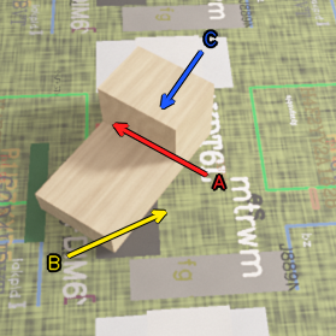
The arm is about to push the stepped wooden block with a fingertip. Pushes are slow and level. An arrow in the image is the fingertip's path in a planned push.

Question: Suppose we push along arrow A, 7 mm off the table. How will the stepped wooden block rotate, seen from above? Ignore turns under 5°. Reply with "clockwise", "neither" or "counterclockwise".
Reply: counterclockwise
